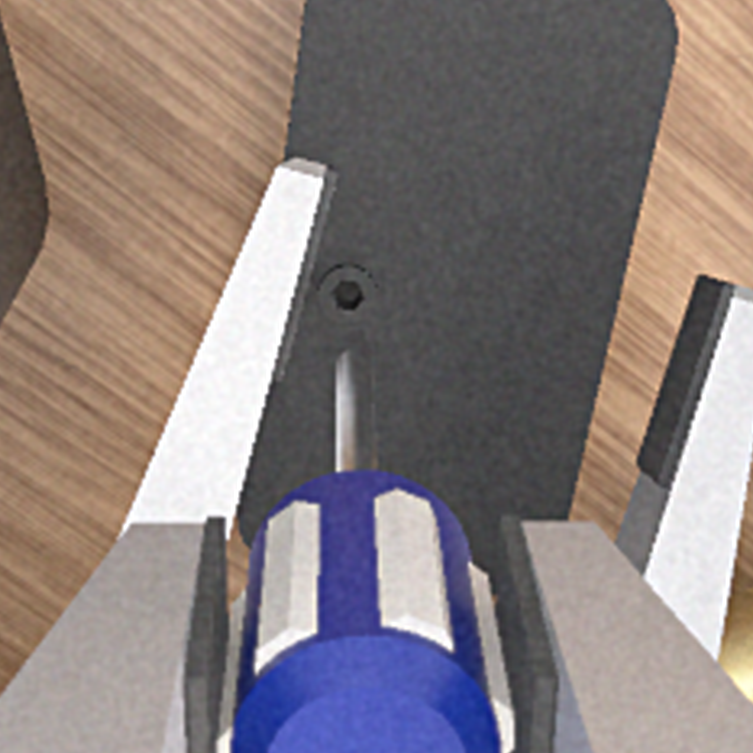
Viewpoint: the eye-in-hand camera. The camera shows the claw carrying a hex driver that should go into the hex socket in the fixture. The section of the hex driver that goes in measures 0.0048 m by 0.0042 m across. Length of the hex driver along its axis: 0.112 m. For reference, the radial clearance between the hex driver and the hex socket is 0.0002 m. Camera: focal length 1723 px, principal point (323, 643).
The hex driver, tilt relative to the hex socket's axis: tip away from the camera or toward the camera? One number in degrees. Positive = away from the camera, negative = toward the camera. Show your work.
If it were straight, the hex driver would be seen about 18° from end-on
It's seen about 18° from end-on
Its tail end leans 18 - 18 = 0°
Final answer: 0
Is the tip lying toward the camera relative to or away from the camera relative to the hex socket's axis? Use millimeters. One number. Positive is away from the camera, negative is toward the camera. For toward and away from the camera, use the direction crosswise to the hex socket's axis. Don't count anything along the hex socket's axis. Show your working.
Tip at (353, 344), hex socket at (347, 295)
Gap along the axis ≈ 34.3 mm
Pushed straight in, it lands at (349, 275)
Its miss has a component of 19.8 px toward the camera
Scale that way ≈ 6.3 px/mm
Offset = 19.8 / 6.3 = 3.1 mm
Final answer: -3.1
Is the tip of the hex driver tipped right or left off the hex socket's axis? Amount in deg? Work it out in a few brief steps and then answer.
Tip at (353, 344)
50 mm back along its center line: (357, 481)
If it were straight, that would be at (360, 482)
The difference has a component of 3.2 px left
At about 8.93 px/mm, that's 3.2 / 8.93 = 0.4 mm
Its tail end leans asin(0.4 / 50) = 0° that way
Final answer: 0°
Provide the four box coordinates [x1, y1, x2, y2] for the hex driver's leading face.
[336, 329, 369, 358]
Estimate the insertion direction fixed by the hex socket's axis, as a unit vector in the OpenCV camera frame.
[0.00, -0.46, 0.89]
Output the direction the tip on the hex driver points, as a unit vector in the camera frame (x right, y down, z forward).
[0.01, -0.46, 0.89]
